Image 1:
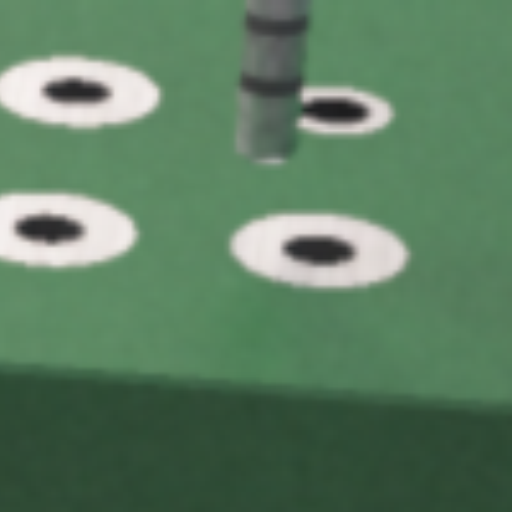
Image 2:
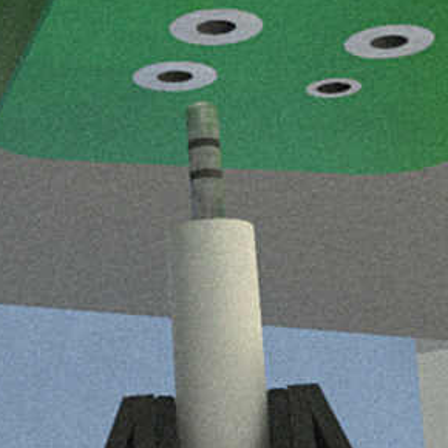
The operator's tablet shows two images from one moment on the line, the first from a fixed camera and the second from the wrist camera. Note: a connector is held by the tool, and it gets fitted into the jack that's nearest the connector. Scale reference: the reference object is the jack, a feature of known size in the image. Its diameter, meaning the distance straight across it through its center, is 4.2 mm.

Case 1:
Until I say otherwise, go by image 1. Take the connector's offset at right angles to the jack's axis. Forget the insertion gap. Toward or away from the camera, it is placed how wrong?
Too far away from the camera
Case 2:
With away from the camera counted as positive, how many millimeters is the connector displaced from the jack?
1.8 mm
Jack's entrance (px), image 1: [319, 250]
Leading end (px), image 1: [265, 156]
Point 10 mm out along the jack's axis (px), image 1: [337, 83]
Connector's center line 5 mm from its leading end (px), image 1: [272, 71]
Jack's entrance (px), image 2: [175, 76]
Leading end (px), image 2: [201, 106]
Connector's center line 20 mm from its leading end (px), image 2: [213, 285]
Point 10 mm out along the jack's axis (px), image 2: [177, 161]
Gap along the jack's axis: 4.6 mm
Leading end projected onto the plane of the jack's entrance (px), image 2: [199, 66]
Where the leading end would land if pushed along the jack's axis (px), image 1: [257, 232]
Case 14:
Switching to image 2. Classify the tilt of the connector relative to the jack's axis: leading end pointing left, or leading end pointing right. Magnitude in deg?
1° left
